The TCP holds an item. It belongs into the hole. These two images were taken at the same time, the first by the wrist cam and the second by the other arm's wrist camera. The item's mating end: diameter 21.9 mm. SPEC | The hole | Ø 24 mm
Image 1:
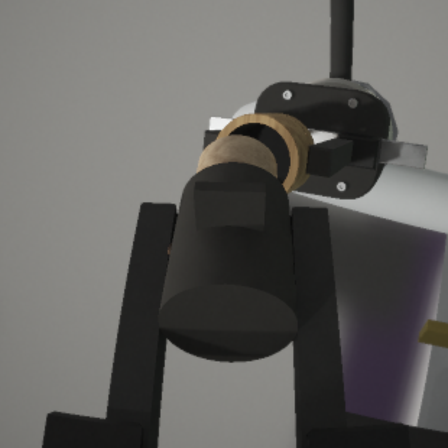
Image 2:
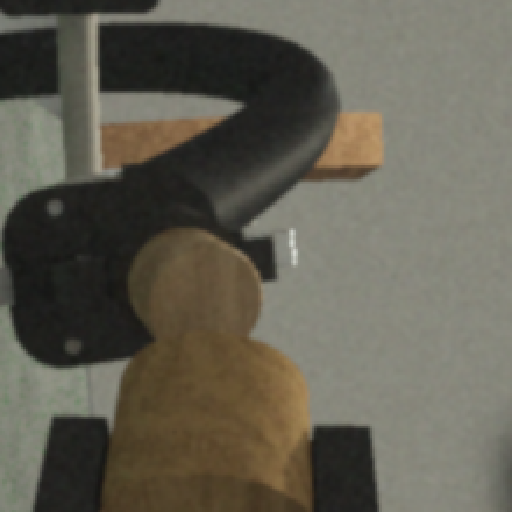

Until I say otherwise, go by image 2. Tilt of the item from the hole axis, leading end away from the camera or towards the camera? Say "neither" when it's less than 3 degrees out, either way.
towards
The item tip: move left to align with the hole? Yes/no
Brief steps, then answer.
Leading end at [206, 304], hole at [213, 395]
Gap along the axis ≈ 20.2 mm
Pushed straight in, it lands at [199, 393]
Its miss has a component of 13.9 px left
Scale that way ≈ 6.28 px/mm
Offset = 13.9 / 6.28 = 2.2 mm
Answer: no
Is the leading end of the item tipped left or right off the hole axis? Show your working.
Leading end at [206, 304]
50 mm back along its center line: [147, 250]
If it were straight, that would be at [221, 152]
The difference has a component of 66.8 px left
At about 4.28 px/mm, that's 66.8 / 4.28 = 15.6 mm
Its tail end leans asin(15.6 / 50) = 18° that way, so its leading end points right
Answer: right
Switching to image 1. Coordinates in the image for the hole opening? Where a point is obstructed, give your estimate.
[254, 159]
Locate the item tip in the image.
[237, 166]
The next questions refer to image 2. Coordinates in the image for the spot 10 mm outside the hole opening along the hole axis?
[216, 348]
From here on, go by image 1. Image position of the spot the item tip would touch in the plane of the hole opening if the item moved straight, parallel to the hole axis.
[260, 159]
